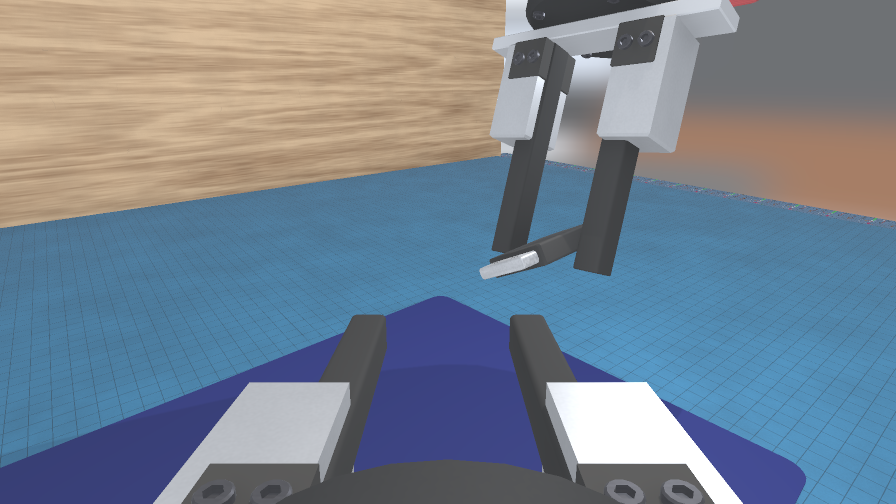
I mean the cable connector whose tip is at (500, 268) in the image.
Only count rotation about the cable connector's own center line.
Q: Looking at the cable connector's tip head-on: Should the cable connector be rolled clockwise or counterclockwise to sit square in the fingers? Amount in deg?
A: 23° clockwise
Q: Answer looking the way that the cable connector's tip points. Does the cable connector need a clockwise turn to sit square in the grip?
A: no
